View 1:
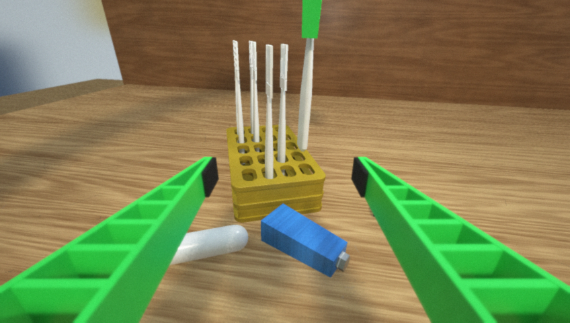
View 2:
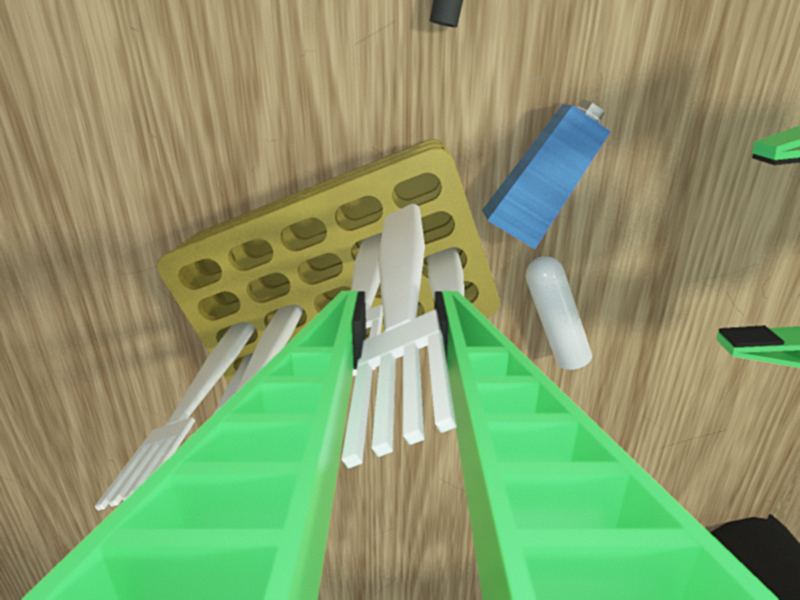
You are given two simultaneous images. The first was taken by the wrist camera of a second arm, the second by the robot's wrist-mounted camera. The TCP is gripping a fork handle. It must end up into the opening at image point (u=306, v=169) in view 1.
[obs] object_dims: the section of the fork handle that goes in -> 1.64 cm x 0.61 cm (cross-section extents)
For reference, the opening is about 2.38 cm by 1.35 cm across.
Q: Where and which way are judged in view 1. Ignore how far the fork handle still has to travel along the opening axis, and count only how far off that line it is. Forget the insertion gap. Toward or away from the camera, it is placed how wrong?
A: Too far away from the camera

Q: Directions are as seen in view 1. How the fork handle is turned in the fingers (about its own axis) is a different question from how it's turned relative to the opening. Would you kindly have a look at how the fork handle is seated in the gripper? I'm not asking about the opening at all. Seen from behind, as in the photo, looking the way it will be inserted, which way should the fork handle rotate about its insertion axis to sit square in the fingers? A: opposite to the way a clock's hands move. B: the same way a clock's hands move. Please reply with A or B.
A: B

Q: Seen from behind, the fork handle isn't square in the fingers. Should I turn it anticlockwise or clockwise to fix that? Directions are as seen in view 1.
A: clockwise

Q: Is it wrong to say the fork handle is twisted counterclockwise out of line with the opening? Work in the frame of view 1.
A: No

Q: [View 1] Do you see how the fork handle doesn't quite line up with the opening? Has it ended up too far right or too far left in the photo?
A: It's ended up too far left.

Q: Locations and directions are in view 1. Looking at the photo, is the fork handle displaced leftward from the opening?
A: Yes

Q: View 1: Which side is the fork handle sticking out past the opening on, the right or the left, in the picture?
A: left
